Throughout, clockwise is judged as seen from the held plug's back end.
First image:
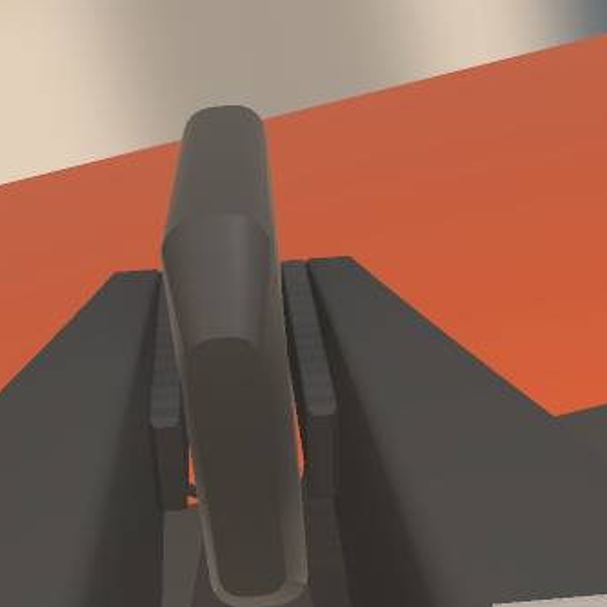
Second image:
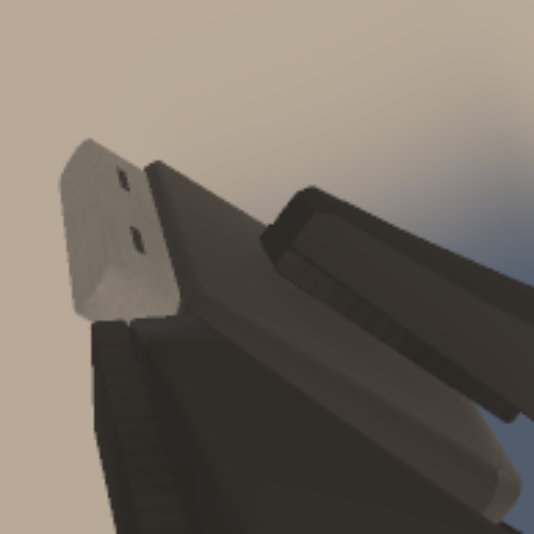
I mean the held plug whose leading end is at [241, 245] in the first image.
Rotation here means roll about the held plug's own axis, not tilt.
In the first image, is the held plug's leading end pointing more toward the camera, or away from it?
away
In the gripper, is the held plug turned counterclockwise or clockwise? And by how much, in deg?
3° counterclockwise
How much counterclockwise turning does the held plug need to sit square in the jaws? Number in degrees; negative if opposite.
-3
